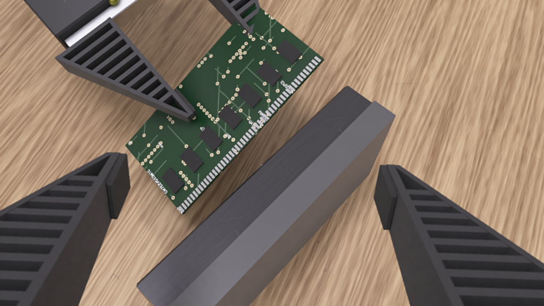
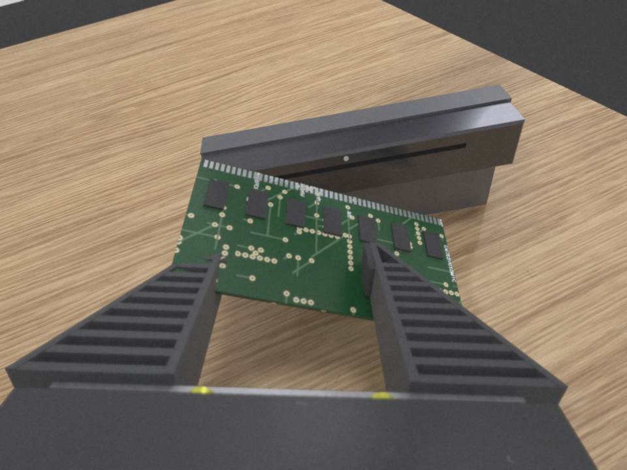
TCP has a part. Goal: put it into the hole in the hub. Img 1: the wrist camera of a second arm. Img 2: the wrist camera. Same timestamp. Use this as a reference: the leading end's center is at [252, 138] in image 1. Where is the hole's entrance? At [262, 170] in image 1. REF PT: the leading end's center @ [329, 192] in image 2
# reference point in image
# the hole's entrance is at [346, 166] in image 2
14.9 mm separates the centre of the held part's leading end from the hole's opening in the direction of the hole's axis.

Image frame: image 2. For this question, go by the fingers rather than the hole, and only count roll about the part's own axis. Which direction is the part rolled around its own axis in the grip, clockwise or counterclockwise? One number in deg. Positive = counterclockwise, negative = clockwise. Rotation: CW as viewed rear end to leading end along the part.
-16
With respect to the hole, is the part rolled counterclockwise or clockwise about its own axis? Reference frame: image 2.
Clockwise
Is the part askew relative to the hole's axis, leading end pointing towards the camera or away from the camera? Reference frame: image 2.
Towards
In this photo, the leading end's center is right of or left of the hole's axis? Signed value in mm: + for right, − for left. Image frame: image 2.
-9.1
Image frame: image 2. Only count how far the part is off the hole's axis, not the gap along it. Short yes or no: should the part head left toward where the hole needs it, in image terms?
No
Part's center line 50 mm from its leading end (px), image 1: [191, 77]
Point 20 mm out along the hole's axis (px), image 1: [231, 144]
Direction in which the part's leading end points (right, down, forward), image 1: [0.65, 0.64, -0.42]
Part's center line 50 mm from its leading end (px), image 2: [331, 305]
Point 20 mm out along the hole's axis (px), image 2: [355, 197]
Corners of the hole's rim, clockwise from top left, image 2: [232, 183], [462, 143], [461, 148], [234, 188]
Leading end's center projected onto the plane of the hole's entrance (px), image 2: [325, 169]
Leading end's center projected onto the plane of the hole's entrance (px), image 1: [275, 157]
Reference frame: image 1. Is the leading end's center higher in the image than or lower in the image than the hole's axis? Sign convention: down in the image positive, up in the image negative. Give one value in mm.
-8.6
